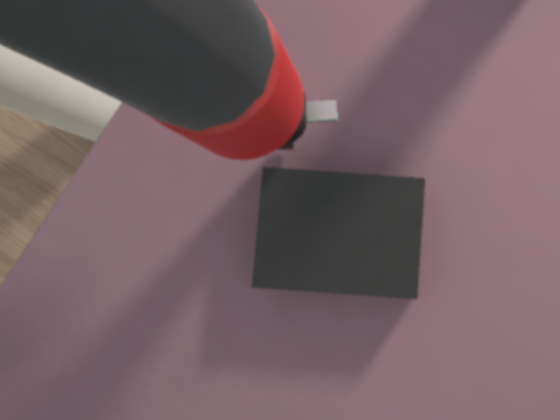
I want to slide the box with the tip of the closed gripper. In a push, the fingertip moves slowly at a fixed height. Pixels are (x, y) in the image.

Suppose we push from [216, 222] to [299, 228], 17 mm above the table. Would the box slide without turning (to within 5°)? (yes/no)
yes
